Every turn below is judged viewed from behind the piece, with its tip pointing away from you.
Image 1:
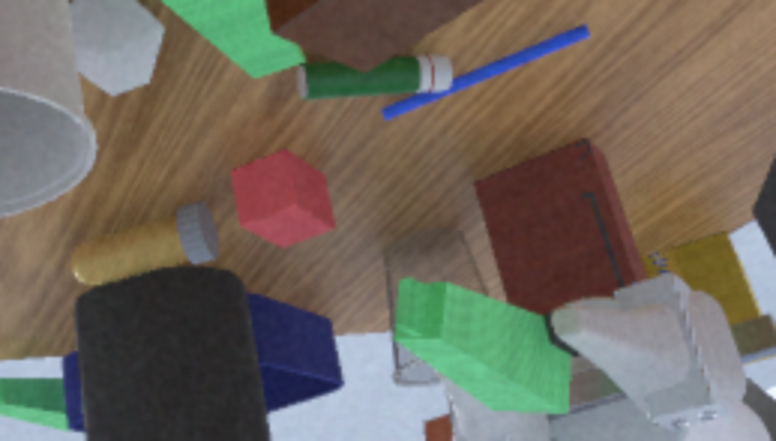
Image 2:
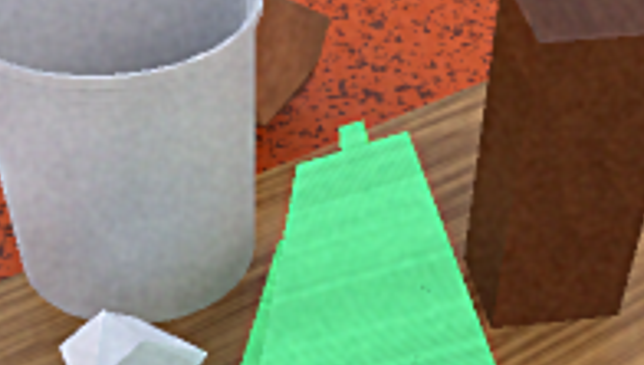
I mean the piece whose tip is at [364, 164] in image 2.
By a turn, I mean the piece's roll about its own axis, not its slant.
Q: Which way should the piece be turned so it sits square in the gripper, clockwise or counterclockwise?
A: clockwise
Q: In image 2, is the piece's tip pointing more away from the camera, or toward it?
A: away
